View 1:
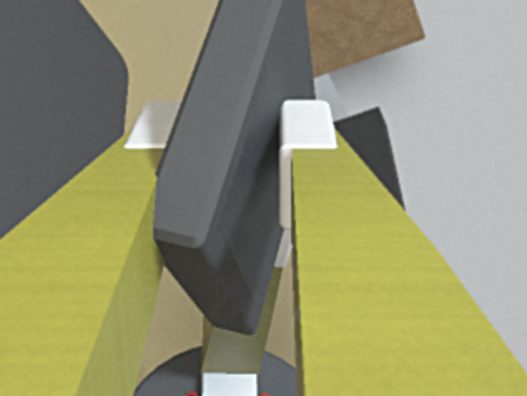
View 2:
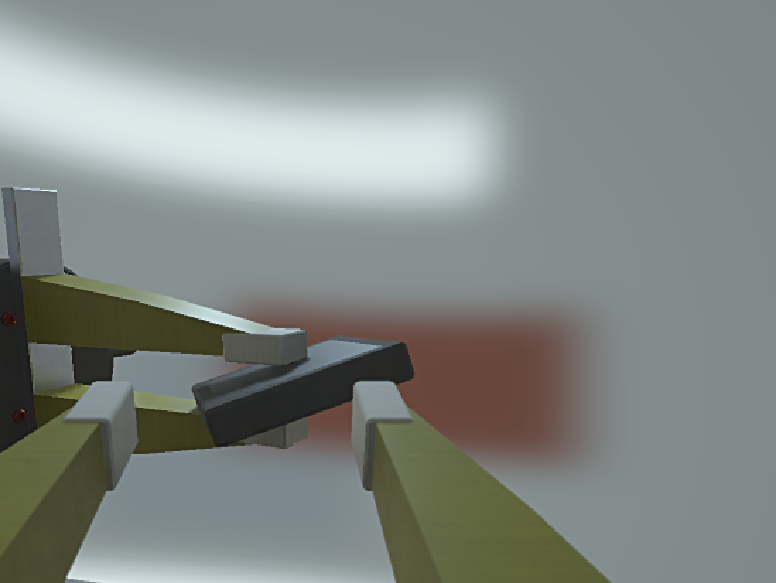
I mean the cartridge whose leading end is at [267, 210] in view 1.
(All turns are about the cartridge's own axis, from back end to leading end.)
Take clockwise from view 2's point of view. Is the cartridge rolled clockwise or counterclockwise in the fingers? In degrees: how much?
15° counterclockwise

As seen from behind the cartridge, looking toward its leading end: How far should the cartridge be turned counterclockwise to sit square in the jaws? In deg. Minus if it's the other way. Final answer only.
+15

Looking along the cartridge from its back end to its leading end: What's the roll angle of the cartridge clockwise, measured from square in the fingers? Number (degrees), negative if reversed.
+15

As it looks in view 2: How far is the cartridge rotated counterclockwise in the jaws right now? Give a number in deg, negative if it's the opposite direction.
+15
